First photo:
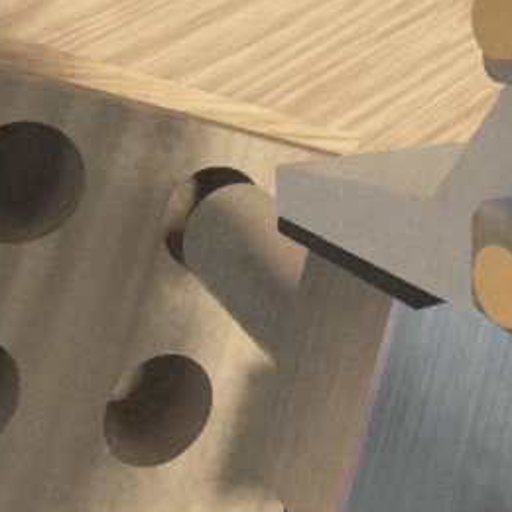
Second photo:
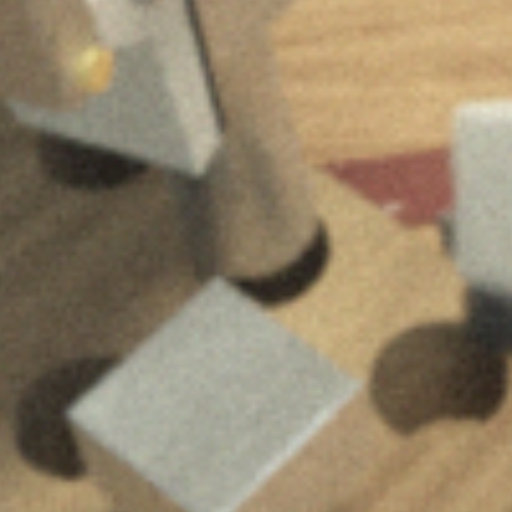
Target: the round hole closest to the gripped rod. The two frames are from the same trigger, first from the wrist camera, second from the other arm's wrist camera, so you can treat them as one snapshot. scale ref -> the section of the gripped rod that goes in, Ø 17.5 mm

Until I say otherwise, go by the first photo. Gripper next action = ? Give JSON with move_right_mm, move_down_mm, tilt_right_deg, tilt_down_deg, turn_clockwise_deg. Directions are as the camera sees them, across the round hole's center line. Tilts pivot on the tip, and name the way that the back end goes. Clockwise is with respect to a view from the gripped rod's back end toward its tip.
{"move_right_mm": -0.3, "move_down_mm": -0.9, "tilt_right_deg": 3, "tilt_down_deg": -1, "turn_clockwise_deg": 0}
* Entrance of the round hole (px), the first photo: x=215, y=219
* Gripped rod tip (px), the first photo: x=236, y=237
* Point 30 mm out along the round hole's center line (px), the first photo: x=295, y=271
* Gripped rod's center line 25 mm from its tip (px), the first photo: x=301, y=289
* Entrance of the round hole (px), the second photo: x=262, y=254
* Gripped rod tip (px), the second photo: x=252, y=222
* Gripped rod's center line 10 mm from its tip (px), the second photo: x=237, y=176
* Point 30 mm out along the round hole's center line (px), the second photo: x=228, y=114
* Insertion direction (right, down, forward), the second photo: [0.02, 0.67, 0.74]
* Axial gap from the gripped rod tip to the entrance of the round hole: 8 mm
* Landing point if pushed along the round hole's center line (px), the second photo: x=261, y=260
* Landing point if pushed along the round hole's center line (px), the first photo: x=217, y=224
